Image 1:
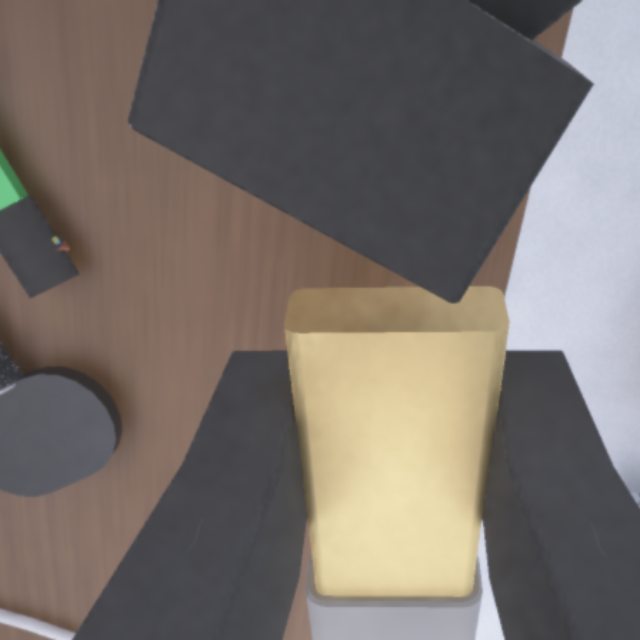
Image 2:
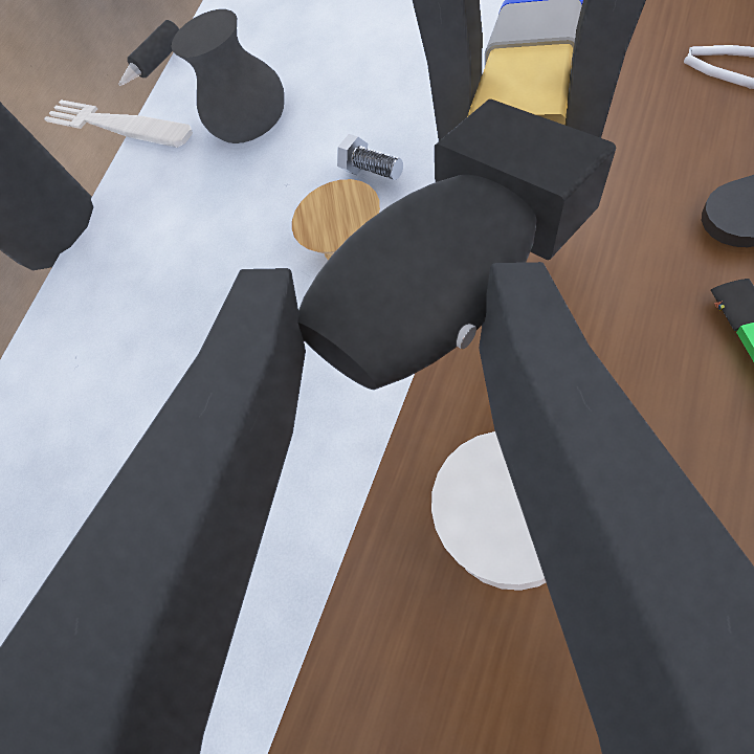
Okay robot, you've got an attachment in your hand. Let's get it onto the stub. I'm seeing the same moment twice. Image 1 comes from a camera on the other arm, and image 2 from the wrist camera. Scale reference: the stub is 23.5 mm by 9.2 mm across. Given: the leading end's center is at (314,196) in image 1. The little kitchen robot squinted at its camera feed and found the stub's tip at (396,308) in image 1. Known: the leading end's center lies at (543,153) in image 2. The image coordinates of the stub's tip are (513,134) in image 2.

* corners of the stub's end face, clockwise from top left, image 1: (291,288), (501,286), (511,331), (282,333)
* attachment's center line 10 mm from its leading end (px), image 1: (362,85)
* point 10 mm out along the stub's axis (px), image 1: (396,215)
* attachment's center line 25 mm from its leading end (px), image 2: (475,218)
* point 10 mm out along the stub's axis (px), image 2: (508,155)
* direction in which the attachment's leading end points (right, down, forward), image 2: [0.66, -0.68, 0.32]
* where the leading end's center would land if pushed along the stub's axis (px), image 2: (546,127)
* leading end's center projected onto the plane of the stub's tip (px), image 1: (323,317)

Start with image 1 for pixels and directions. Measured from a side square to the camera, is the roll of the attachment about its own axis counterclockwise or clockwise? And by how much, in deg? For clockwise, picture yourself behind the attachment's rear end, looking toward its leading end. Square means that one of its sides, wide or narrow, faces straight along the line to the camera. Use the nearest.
2° clockwise

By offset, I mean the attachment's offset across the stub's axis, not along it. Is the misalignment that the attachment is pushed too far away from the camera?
No

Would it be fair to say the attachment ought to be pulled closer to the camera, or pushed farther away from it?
pushed

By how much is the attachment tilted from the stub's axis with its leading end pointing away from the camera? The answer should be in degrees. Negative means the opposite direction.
-5

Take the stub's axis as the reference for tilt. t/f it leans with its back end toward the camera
false

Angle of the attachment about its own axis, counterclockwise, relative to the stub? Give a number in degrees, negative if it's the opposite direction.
-6

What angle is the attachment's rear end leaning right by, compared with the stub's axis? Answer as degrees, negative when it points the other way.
28

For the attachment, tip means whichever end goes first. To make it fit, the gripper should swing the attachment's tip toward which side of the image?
Right

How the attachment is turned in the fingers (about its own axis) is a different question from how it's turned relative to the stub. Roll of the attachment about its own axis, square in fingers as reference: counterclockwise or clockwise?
counterclockwise
